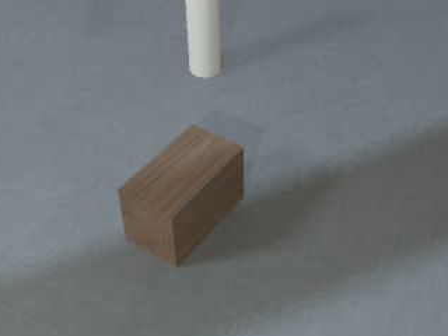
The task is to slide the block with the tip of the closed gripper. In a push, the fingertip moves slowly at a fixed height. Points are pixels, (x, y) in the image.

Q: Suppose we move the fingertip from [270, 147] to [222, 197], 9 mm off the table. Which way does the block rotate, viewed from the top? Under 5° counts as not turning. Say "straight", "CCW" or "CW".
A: CW
